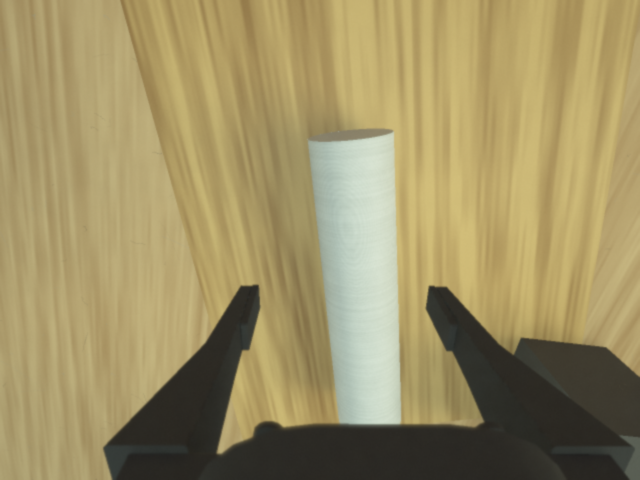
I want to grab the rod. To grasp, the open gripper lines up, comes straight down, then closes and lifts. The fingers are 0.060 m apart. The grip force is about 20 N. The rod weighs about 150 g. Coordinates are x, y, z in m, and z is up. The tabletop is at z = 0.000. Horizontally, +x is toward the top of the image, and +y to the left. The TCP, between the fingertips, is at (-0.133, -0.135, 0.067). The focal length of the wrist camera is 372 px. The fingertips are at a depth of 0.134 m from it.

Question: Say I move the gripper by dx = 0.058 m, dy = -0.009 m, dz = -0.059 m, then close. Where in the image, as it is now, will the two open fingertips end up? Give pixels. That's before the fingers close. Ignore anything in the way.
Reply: (291, 115) and (425, 117)

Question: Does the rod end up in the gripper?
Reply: No.
